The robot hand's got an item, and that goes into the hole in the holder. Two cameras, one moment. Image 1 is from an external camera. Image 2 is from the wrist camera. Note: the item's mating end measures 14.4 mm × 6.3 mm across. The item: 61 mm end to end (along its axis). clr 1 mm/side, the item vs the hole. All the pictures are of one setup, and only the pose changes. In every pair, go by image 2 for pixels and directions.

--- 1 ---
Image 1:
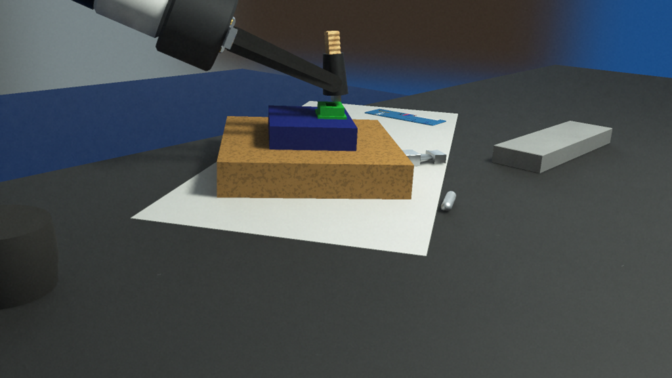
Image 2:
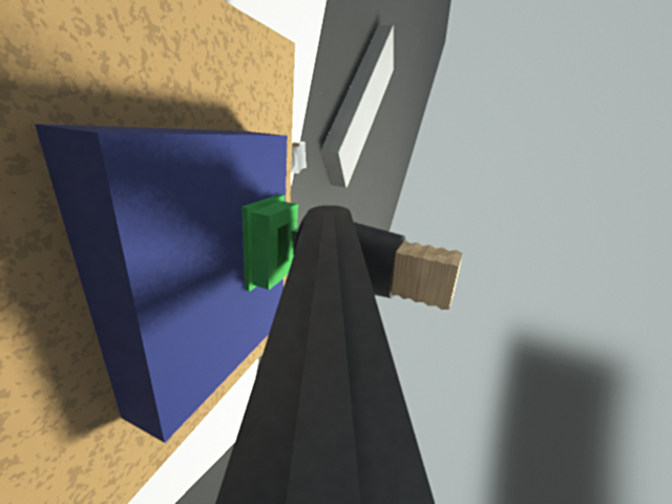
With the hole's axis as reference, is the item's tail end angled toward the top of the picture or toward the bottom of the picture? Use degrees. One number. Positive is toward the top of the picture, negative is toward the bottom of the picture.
0

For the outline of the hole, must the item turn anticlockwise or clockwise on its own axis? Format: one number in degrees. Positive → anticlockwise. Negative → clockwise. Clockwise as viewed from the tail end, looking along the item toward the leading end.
-6

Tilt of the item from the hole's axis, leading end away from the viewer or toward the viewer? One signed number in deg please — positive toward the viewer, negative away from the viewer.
-7

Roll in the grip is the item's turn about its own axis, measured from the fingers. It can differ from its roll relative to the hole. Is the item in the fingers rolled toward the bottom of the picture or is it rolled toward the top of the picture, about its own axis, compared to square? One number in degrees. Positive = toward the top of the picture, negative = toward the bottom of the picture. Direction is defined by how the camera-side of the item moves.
0

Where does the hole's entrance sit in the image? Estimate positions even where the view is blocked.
[283, 245]

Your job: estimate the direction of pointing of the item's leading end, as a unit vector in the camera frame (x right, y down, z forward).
[-0.88, -0.21, 0.42]

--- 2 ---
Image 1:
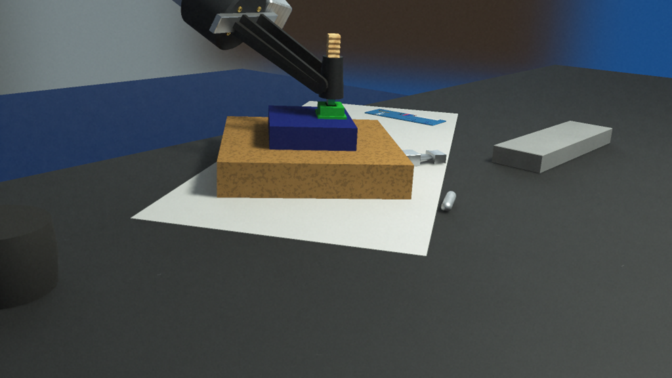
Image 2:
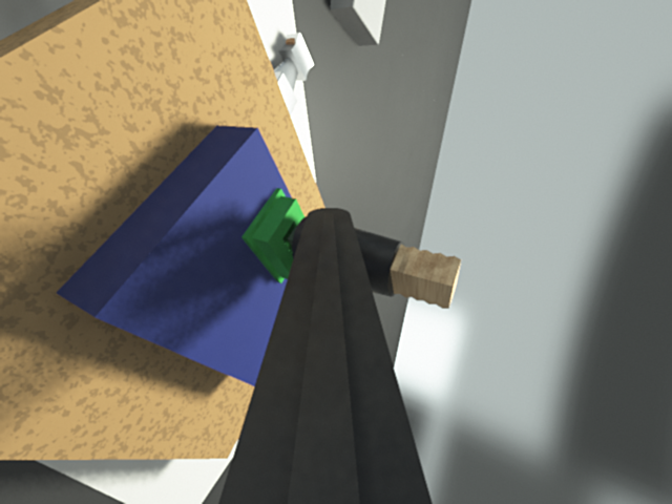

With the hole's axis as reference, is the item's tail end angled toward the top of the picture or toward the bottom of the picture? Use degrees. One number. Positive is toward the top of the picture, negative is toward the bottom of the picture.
0

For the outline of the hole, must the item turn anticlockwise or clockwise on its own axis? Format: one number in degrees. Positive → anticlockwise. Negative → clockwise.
0

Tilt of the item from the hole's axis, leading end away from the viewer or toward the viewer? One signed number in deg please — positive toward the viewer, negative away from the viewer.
0

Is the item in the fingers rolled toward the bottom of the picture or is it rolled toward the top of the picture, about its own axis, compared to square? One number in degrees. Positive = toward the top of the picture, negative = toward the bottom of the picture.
-30

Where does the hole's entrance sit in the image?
[296, 243]

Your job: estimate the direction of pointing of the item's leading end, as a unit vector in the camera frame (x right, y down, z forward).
[-0.87, -0.24, 0.43]

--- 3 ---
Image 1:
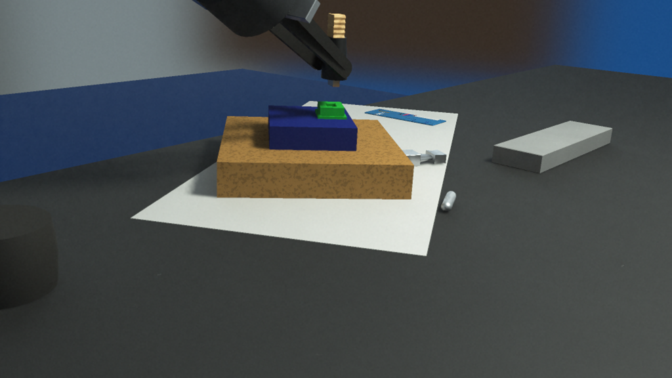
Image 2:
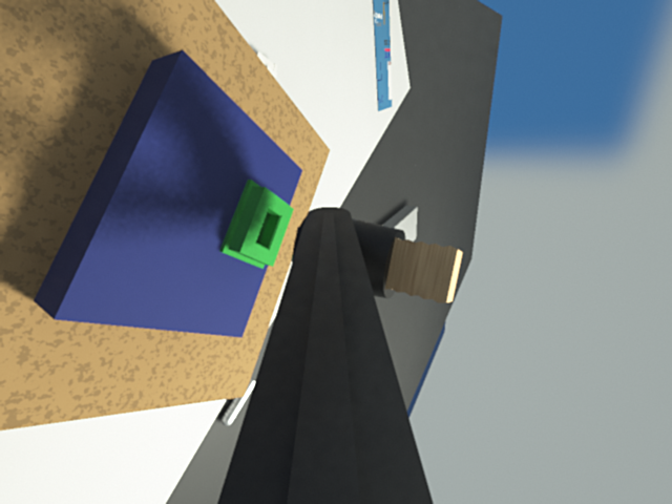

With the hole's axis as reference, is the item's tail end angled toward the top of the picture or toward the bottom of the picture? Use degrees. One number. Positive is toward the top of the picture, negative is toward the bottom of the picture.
0

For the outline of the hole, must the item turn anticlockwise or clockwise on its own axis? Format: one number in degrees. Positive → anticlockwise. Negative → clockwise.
-13

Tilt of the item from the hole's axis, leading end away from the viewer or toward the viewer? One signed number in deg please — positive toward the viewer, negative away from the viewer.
0

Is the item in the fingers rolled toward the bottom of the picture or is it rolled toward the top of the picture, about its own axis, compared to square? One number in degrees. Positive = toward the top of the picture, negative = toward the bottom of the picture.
29

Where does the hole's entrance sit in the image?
[269, 228]

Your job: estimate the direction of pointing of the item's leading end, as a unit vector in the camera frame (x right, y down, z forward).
[-0.83, -0.18, 0.53]
